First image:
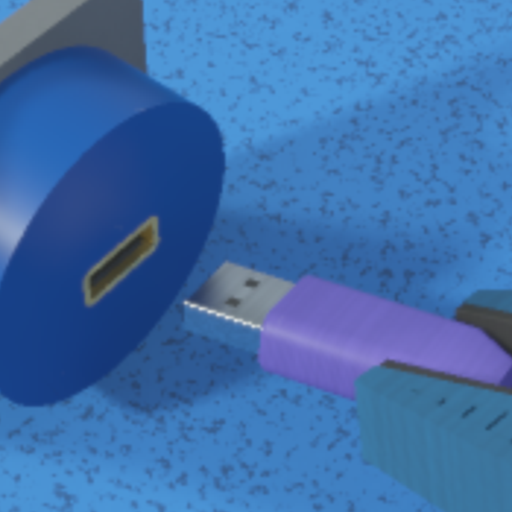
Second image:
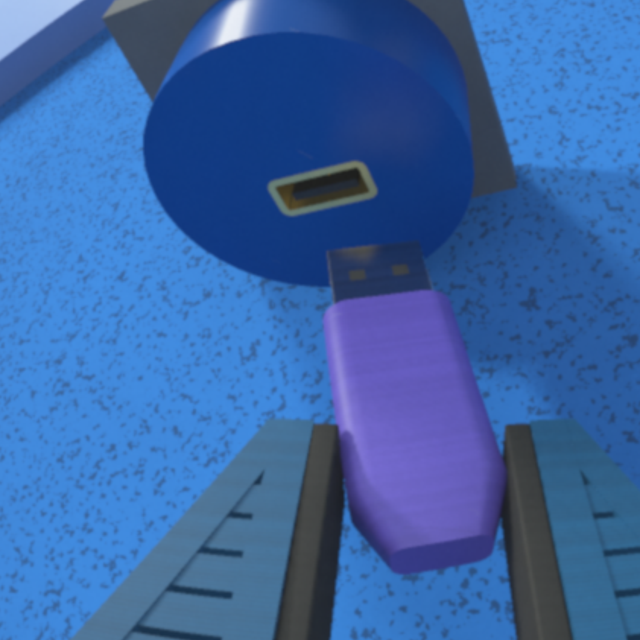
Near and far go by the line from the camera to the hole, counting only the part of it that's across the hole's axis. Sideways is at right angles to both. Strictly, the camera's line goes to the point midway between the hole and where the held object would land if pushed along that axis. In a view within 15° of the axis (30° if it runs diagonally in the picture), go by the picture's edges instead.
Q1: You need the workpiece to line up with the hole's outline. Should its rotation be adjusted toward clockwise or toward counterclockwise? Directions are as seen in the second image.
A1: It should be adjusted toward counterclockwise.
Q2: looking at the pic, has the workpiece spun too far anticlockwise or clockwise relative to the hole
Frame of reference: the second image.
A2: clockwise
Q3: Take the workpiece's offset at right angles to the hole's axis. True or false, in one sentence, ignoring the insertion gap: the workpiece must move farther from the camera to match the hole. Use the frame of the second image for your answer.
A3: False, it must not move farther from the camera.
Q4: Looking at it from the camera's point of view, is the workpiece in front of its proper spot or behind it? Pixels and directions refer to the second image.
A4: behind
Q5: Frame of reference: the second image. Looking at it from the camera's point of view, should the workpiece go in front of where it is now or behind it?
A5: front
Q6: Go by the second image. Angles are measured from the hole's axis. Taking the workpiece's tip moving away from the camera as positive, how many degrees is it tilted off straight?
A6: 11°
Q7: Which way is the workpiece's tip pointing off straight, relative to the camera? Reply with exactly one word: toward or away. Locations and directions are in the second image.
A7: away
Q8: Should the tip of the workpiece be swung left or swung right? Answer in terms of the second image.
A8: It should be swung right.
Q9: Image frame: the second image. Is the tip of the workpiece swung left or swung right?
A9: It's swung left.
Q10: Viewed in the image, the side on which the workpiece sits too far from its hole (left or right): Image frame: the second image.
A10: Right
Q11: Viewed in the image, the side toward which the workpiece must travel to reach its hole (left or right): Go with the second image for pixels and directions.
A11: Left
